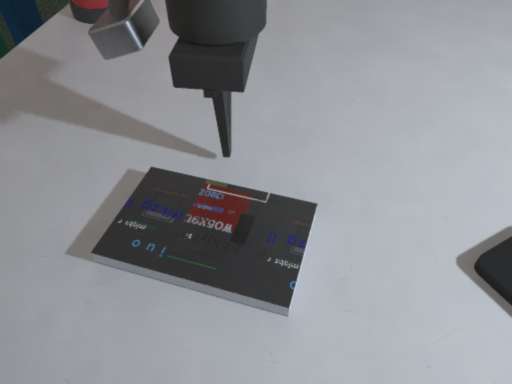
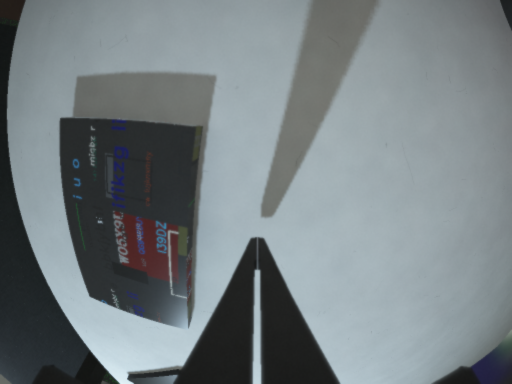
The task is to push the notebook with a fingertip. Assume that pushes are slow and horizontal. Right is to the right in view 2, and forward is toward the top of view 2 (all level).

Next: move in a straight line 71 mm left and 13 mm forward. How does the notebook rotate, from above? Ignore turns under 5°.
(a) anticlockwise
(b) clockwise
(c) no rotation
a

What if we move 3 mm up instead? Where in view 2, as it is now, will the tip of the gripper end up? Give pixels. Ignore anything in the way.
(257, 244)
